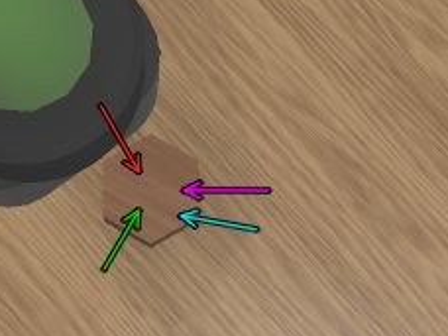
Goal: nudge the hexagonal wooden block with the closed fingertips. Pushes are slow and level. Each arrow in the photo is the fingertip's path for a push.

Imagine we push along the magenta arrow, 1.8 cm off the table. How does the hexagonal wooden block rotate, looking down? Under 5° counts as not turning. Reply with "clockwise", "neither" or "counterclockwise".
neither
